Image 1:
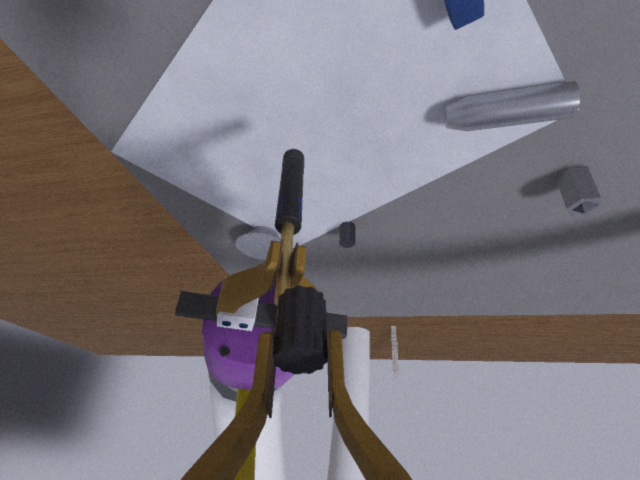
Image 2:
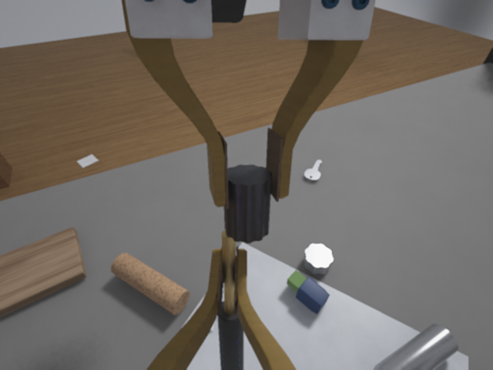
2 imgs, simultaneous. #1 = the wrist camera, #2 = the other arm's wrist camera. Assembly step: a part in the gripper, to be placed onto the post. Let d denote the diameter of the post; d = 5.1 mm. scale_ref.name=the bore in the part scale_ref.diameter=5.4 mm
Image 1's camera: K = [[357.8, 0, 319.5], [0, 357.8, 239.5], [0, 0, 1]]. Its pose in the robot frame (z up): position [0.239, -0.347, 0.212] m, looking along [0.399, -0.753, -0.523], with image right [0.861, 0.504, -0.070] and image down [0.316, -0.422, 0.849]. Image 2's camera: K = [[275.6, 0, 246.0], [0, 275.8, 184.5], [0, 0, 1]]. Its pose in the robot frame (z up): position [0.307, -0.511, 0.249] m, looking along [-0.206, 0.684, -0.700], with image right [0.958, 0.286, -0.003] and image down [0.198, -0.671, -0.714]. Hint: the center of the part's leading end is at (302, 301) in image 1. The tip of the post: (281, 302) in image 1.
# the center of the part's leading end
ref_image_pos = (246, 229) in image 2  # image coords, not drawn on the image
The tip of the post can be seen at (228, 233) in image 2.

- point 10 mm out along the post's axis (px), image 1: (279, 326)
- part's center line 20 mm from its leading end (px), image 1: (300, 353)
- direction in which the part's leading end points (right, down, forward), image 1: [-0.01, -0.67, 0.74]
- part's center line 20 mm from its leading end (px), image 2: (247, 180)
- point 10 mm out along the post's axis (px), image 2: (227, 210)
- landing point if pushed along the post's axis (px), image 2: (246, 229)
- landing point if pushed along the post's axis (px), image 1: (302, 300)

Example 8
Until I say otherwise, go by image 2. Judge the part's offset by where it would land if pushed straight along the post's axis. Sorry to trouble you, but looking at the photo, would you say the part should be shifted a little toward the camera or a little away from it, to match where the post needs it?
toward

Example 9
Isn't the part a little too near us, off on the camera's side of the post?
No

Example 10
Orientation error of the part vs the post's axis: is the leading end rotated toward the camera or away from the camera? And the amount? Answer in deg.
0°

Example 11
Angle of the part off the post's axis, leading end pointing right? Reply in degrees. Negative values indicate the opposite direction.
0

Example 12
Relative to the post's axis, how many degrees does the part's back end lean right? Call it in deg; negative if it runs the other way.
0
